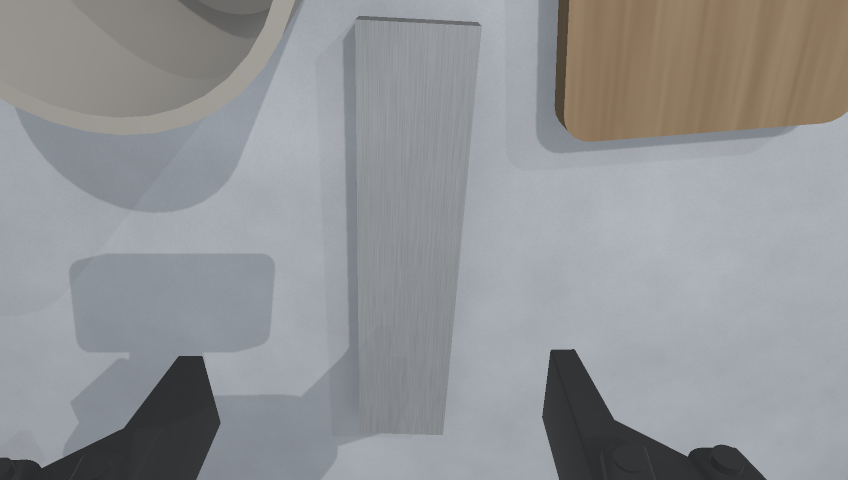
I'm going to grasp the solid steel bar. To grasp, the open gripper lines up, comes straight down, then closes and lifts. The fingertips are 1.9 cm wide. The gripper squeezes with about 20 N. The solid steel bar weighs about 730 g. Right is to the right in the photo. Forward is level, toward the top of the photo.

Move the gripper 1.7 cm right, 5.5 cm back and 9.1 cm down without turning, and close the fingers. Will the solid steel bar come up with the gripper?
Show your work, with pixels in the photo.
Open fingertips: [354, 332] and [525, 329]
Their height above the table: 1.6 cm
Way in: clear.
Between the pads: nothing. They close 0.4 cm short of it.
Answer: No.

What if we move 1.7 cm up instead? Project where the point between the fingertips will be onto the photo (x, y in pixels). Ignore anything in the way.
[372, 455]

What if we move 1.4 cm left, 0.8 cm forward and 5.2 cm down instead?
[343, 241]
